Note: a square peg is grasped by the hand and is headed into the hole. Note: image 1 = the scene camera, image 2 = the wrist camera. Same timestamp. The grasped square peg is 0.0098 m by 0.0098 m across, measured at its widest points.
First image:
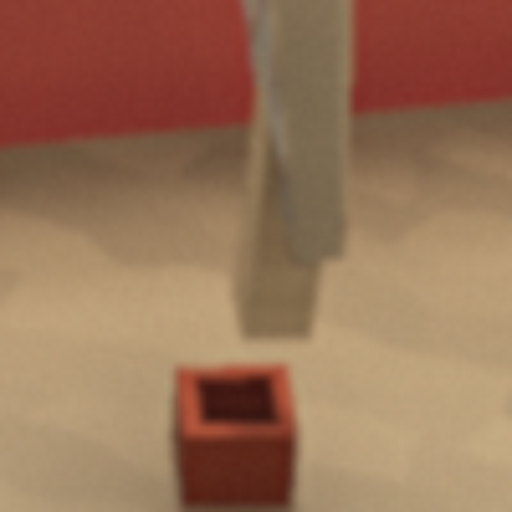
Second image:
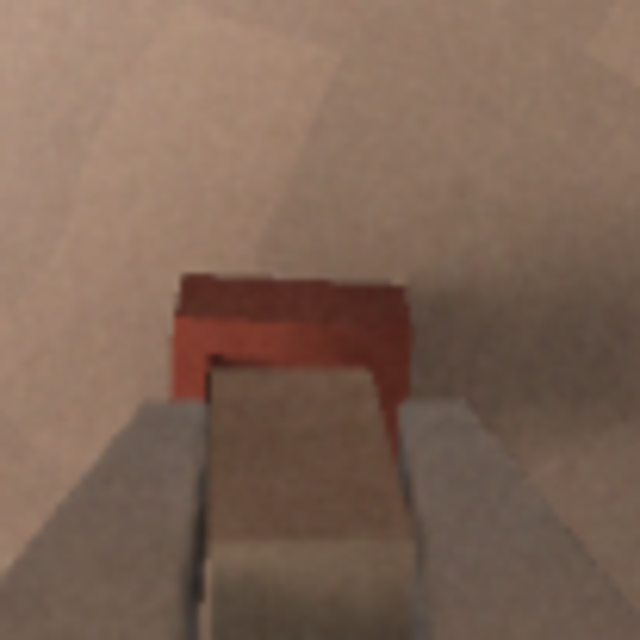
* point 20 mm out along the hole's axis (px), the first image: (246, 280)
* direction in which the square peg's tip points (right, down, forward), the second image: [-0.04, -0.05, 1.00]
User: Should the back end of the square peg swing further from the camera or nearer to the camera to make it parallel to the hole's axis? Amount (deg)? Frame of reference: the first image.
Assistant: further, 1°
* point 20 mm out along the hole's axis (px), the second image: (284, 540)
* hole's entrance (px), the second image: (286, 440)
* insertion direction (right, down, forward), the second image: [0.00, -0.10, 1.00]
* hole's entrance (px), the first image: (237, 399)
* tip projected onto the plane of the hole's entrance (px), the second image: (291, 385)
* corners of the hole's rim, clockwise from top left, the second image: (207, 354), (374, 363), (365, 526), (199, 517)
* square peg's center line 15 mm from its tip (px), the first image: (283, 229)
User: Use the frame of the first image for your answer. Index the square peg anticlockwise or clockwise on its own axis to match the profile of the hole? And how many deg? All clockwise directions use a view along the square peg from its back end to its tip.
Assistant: clockwise, 3°
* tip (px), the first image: (270, 317)
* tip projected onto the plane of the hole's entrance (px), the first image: (264, 399)
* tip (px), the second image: (290, 448)
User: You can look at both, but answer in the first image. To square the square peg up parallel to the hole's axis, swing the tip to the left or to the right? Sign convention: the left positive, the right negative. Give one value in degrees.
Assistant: -3
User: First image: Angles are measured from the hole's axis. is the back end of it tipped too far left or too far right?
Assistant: right
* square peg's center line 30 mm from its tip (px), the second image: (307, 604)
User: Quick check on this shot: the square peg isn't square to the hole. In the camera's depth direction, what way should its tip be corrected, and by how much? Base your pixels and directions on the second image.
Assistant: Toward the camera, 2°
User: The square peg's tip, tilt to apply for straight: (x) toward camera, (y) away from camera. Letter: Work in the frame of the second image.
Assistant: x
